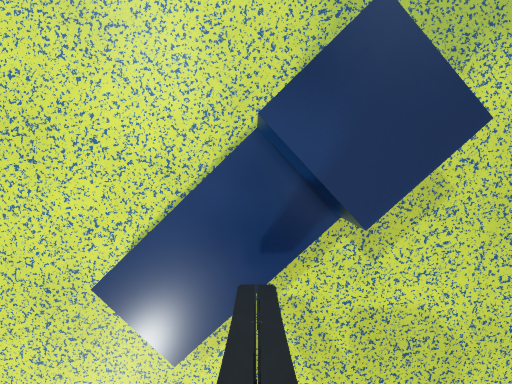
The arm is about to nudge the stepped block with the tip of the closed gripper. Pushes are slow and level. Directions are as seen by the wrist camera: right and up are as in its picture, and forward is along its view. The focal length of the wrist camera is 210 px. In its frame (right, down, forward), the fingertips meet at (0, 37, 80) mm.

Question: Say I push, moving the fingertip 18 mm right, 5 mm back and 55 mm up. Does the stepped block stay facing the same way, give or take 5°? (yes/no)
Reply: yes

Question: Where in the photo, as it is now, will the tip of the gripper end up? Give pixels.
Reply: (306, 141)

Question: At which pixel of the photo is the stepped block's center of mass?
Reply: (282, 188)
